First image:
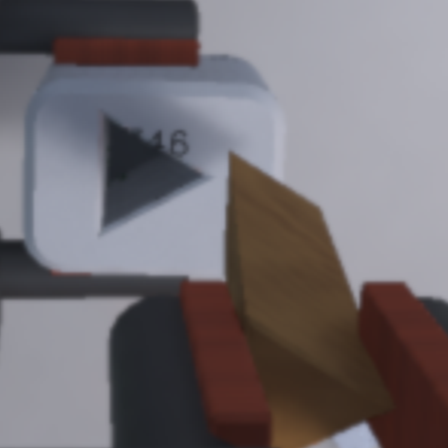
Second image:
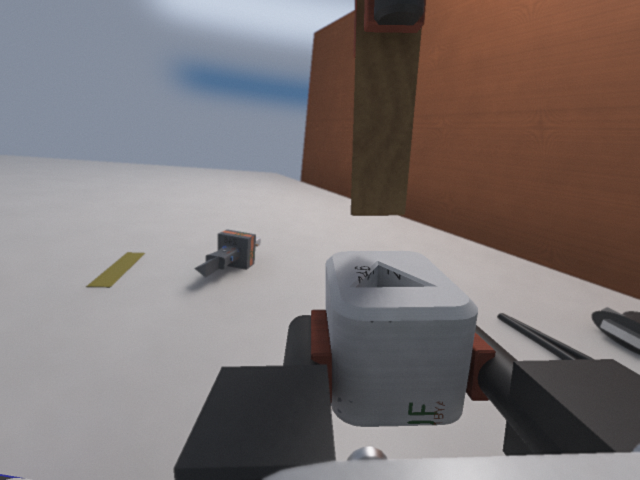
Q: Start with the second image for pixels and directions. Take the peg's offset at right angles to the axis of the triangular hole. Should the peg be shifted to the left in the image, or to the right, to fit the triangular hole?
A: It should be shifted to the right.
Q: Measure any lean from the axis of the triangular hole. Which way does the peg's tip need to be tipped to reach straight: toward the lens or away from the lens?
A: Toward the lens, by 4°.
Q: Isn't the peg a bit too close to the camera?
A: No
